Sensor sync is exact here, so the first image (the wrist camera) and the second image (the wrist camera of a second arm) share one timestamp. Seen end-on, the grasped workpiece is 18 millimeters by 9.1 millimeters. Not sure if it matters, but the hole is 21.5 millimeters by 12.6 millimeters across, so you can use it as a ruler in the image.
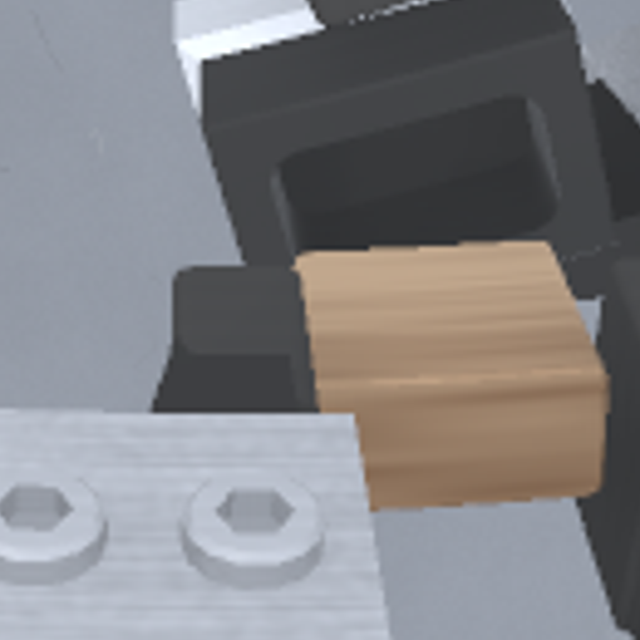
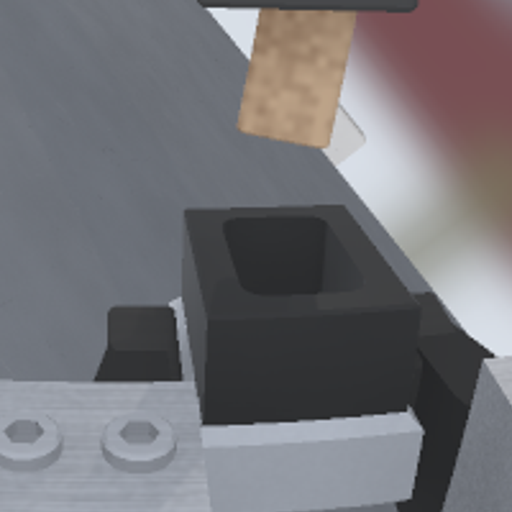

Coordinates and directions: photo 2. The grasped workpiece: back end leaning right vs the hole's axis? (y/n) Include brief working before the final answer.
Leading end at (284, 122)
10 mm back along its center line: (303, 29)
If it were straight, that would be at (287, 27)
The difference has a component of 16.2 px right
At about 9.69 px/mm, that's 16.2 / 9.69 = 1.7 mm
Its back end leans asin(1.7 / 10) = 10° that way, so its leading end points left
=> Yes

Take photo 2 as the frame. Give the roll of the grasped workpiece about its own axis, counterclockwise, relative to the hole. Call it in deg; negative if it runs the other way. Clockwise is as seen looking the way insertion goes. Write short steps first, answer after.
Across its leading end, its midline runs from (242, 114) to (326, 131)
Matched to the hole, that would run from (242, 116) to (325, 129)
So it's rolled about 13° clockwise
=> -13

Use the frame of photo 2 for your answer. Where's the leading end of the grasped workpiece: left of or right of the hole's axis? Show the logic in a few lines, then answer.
Leading end at (284, 122), hole at (288, 251)
Gap along the axis ≈ 13.8 mm
Pushed straight in, it lands at (278, 245)
Its miss has a component of 9.9 px left
Scale that way ≈ 9.26 px/mm
Offset = 9.9 / 9.26 = 1.1 mm
=> Left

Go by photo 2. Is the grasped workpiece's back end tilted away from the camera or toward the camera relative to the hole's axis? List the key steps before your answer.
Leading end at (284, 122)
10 mm back along its center line: (303, 29)
If it were straight, that would be at (287, 27)
The difference has a component of 0.6 px away from the camera
At about 1.32 px/mm, that's 0.6 / 1.32 = 0.5 mm
Its back end leans asin(0.5 / 10) = 3° that way, so its leading end points toward the camera
=> Away

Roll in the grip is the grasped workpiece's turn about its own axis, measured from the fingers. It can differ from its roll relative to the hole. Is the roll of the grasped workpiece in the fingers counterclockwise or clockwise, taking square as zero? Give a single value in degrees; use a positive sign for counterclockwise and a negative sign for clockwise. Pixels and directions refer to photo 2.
4

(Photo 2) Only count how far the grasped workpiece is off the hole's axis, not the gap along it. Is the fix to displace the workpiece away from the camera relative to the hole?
No

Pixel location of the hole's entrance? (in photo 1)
(418, 193)

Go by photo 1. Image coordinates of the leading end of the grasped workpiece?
(423, 304)

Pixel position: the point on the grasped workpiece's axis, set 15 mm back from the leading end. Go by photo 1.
(445, 401)

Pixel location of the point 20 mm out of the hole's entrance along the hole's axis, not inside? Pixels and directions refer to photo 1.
(458, 339)

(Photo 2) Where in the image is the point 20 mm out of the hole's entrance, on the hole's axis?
(296, 67)

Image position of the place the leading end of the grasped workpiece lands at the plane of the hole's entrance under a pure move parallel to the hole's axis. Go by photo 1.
(399, 206)

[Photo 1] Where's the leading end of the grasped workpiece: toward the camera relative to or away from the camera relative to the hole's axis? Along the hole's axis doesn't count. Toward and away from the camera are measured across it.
Away

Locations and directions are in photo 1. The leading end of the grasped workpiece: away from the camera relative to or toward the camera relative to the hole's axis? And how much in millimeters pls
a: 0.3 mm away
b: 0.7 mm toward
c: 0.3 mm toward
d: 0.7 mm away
d
